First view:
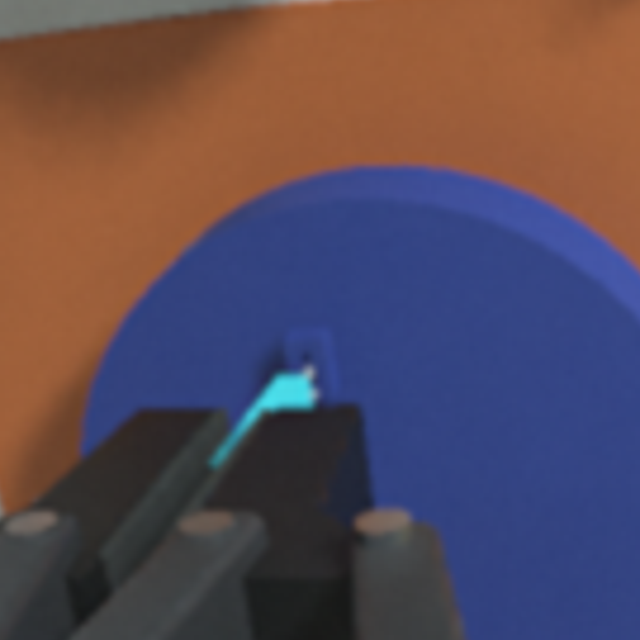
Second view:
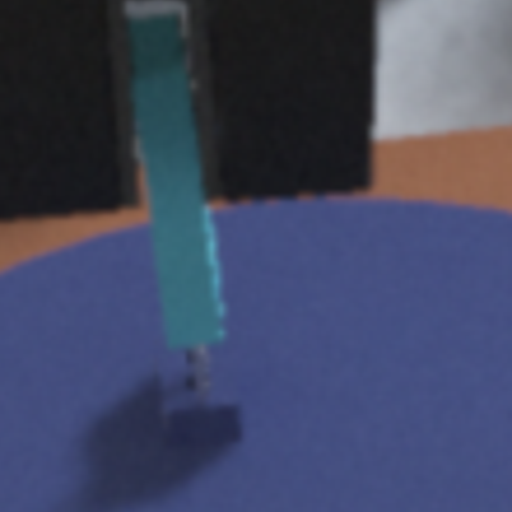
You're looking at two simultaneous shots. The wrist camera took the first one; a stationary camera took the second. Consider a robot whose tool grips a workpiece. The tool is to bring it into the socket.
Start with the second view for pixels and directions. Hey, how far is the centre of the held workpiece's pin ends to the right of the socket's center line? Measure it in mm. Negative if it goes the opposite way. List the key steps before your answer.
Tip at (202, 382), socket at (196, 368)
Gap along the axis ≈ 0.2 mm
Pushed straight in, it lands at (202, 384)
Its miss has a component of 5.1 px to the right
Scale that way ≈ 15.49 px/mm
Offset = 5.1 / 15.49 = 0.3 mm
Answer: 0.3
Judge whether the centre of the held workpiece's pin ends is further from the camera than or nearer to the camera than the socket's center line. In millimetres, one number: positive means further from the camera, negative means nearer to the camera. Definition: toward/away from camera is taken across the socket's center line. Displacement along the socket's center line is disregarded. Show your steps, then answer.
The second view: tip at (202, 382), socket at (196, 368)
The first view: tip at (311, 381), socket at (307, 369)
Let g be the gap along the axis, d the offset away from the second view's camera, and s the offset to the right in the second view
s ≈ 0.3 mm
In the second view it looks -0.9 mm out along the axis: 0.73 g + 0.69 d = -0.9
In the first view it looks 1.0 mm out along the axis: 0.46 g - 0.71 d - 0.53 s = 1.0
Solving: g = 0.2 mm, d = -1.5 mm
Answer: -1.5
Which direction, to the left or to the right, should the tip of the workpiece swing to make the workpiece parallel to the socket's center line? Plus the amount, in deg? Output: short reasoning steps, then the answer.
Tip at (202, 382)
20 mm back along its center line: (170, 150)
If it were straight, that would be at (185, 154)
The difference has a component of 14.7 px to the left
At about 15.83 px/mm, that's 14.7 / 15.83 = 0.9 mm
Its back end leans asin(0.9 / 20) = 3° that way, so its tip points to the right
Answer: left, 3°
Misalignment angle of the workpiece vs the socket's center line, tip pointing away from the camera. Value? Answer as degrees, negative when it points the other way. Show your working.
If it were straight, the workpiece would be seen about 47° from end-on
It's seen about 48° from end-on
Its back end leans 48 - 47 = 1° further from the camera, so its tip points nearer to the camera
Answer: -1
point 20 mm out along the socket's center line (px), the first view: (262, 443)
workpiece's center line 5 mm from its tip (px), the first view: (299, 398)
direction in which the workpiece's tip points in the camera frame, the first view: [0.05, -0.37, 0.93]
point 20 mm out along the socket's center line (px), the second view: (179, 141)
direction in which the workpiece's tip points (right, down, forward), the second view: [0.02, 0.77, 0.64]
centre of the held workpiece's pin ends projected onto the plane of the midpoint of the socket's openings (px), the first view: (312, 380)
